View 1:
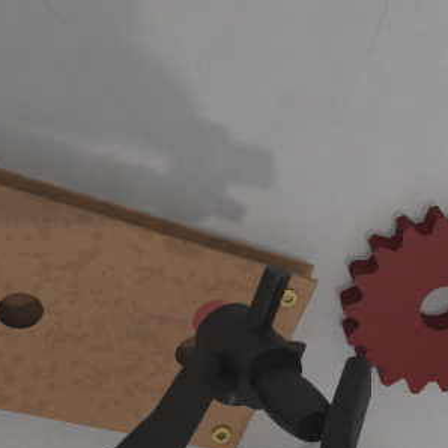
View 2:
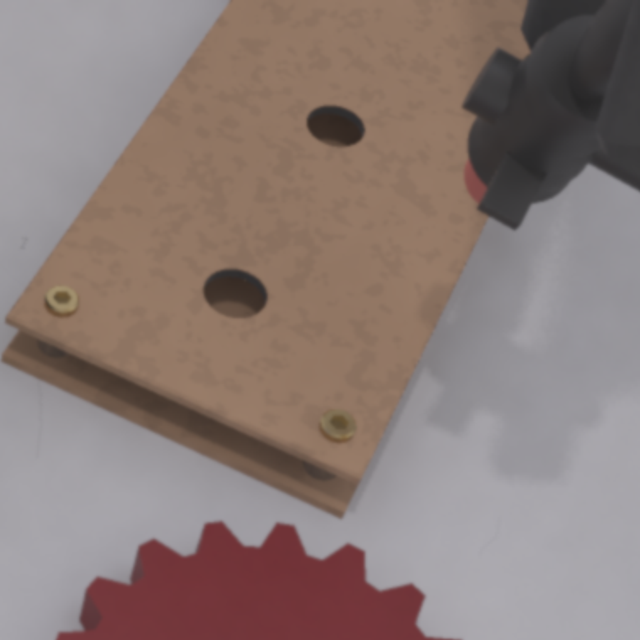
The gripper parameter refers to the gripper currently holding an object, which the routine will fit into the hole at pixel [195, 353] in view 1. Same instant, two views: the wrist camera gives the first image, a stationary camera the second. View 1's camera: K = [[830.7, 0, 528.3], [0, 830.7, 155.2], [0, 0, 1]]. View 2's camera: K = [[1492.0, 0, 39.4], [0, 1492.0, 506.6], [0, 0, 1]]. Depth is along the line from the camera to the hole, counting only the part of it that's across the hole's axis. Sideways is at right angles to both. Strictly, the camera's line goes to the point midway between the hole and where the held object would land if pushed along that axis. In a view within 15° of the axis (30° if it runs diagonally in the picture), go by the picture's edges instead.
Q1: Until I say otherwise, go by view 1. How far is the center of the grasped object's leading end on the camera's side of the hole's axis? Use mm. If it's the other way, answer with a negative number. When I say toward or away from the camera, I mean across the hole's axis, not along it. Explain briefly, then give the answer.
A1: View 1: tip at (211, 316), hole at (195, 353)
View 2: tip at (494, 181), hole at (235, 293)
Let g be the gap along the axis, d the offset away from view 1's camera, and s the offset to the right in view 1
s ≈ 3.3 mm
In view 1 it looks -6.8 mm out along the axis: 0.52 g + 0.85 d - 0.01 s = -6.8
In view 2 it looks 20.5 mm out along the axis: 0.68 g - 0.14 d - 0.72 s = 20.5
Solving: g = 28.4 mm, d = -25.3 mm
So: +25.3
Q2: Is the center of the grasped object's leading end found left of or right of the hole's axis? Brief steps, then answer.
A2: Tip at (211, 316), hole at (195, 353)
Gap along the axis ≈ 28.6 mm
Pushed straight in, it lands at (209, 254)
Its miss has a component of 15.3 px right
Scale that way ≈ 4.62 px/mm
Offset = 15.3 / 4.62 = 3.3 mm
So: Right
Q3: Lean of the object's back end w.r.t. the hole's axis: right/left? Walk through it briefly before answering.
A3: Tip at (211, 316)
30 mm back along its center line: (278, 386)
If it were straight, that would be at (214, 406)
The difference has a component of 65.2 px right
At about 6.24 px/mm, that's 65.2 / 6.24 = 10.4 mm
Its back end leans asin(10.4 / 30) = 20° that way, so its tip points left
So: Right
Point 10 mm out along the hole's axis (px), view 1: (195, 376)
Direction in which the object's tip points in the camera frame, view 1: [-0.66, -0.26, 0.71]
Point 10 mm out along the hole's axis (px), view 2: (250, 242)
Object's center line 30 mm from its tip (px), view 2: (610, 53)
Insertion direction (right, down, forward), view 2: [-0.08, 0.54, 0.84]
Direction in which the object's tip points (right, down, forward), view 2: [-0.09, 0.21, 0.97]
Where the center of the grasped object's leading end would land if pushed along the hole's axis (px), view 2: (422, 335)
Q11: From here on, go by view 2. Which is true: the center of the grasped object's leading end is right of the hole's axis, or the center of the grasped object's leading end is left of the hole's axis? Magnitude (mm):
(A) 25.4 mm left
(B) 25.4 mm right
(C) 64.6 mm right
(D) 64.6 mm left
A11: B
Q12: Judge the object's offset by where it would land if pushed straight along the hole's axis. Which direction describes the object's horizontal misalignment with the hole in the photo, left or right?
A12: Right
